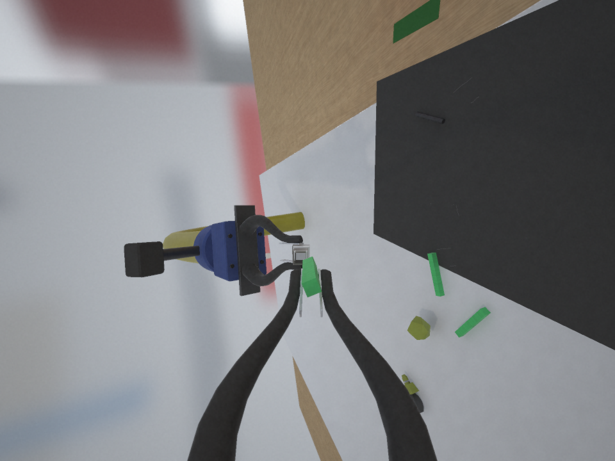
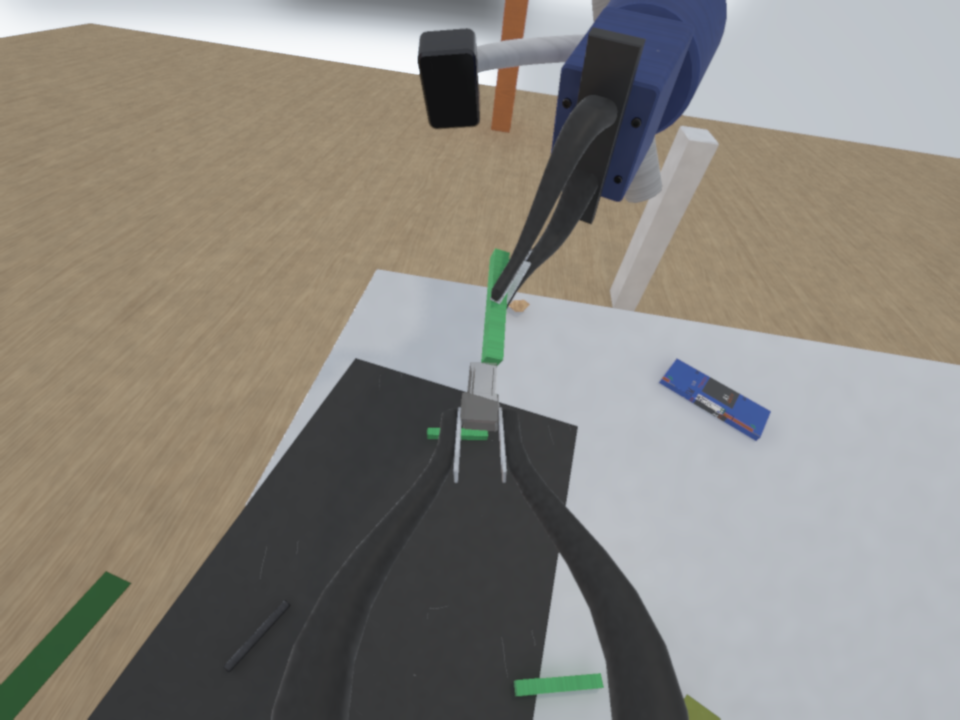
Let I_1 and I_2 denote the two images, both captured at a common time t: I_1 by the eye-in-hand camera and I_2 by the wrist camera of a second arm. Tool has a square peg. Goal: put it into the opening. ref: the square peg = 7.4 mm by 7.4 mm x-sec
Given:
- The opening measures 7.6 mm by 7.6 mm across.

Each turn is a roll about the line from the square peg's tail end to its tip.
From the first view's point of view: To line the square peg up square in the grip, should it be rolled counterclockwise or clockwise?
Clockwise
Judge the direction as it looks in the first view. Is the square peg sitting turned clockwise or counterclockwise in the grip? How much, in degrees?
22.2 deg counterclockwise
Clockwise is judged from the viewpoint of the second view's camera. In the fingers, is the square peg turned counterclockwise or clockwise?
Clockwise
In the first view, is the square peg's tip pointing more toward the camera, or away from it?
Away
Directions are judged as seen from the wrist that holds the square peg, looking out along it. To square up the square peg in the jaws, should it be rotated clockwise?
Yes
